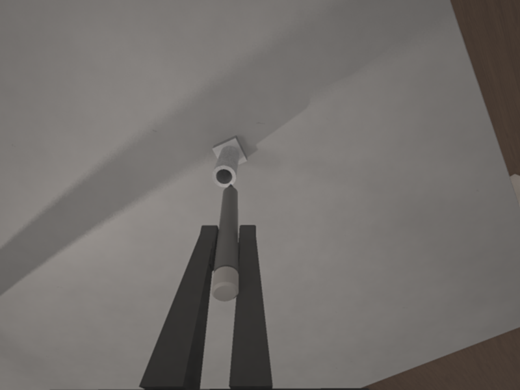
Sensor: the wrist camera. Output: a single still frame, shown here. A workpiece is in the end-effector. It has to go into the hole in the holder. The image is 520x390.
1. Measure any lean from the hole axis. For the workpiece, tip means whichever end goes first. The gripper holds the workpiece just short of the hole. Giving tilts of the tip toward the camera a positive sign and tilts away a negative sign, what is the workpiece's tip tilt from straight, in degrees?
-2°
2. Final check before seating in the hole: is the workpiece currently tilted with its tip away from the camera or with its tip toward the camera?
It is tilted with its tip 2° away from the camera.
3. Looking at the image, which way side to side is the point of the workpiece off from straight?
Left
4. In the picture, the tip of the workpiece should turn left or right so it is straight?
right
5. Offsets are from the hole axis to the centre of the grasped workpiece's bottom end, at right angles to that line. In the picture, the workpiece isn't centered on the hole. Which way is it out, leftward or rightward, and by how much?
Rightward, 7 mm
